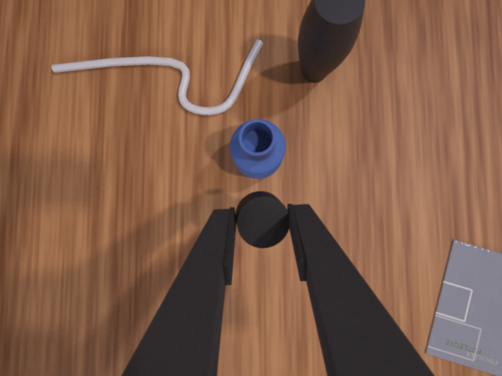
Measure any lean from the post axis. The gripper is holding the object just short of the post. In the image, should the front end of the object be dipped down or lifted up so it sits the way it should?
down

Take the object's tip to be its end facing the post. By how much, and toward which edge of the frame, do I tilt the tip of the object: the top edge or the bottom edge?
15° toward the bottom edge

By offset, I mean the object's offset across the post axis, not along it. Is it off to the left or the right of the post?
right

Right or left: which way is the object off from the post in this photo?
It's off to the right.

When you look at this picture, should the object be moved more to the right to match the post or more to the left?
left

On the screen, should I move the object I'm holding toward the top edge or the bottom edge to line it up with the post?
top

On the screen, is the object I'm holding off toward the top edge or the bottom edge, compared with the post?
bottom

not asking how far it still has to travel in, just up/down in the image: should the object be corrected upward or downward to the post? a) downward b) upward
b

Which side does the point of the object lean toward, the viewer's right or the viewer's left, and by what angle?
The viewer's left, 8°
